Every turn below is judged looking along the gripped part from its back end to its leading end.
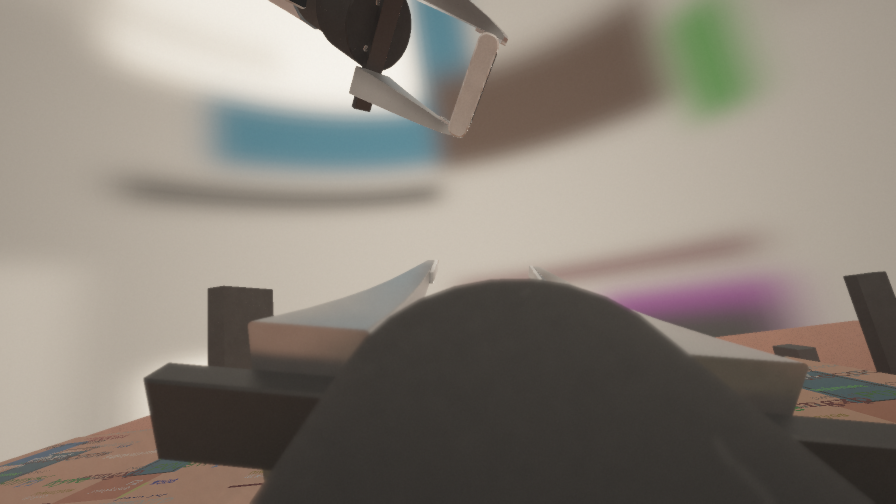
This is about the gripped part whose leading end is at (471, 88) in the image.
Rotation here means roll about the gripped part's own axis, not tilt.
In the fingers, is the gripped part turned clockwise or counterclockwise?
clockwise
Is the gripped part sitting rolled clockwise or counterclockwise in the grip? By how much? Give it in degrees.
clockwise, 4.9°
